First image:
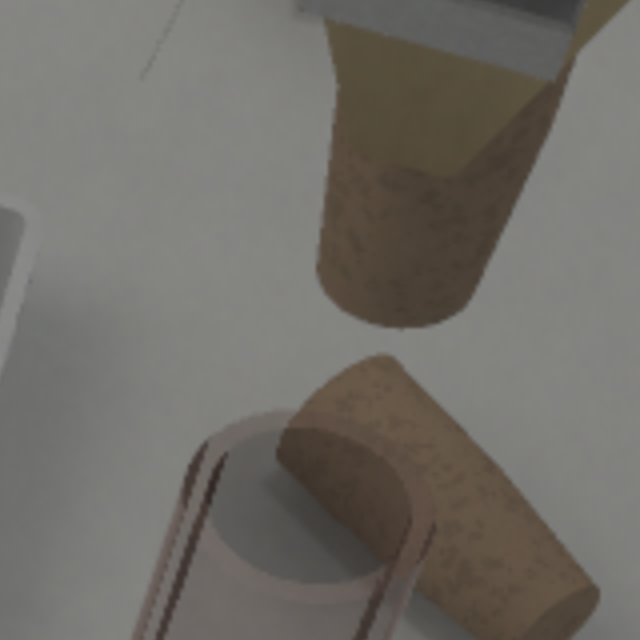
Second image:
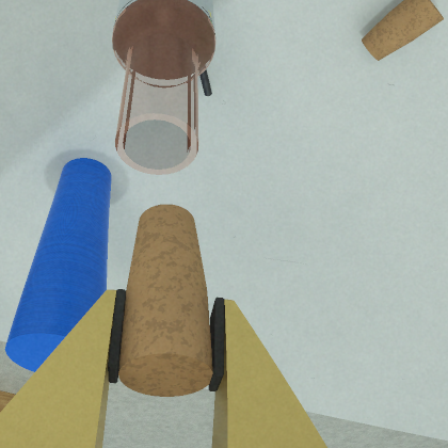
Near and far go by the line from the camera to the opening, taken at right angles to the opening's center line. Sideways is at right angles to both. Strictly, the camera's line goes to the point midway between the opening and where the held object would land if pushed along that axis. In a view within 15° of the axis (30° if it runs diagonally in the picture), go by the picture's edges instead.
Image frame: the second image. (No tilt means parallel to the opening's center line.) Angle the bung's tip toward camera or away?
toward
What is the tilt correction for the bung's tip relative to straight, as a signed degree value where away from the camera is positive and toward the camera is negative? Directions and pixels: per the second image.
-3°
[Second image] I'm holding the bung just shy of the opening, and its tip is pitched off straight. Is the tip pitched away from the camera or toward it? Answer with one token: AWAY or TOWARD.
AWAY
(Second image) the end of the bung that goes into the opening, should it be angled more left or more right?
right
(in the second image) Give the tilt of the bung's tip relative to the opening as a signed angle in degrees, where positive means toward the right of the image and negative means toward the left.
-3°
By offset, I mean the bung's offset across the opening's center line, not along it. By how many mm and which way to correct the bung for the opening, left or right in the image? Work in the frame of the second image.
4.3 mm left
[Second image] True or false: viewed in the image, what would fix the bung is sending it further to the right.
False
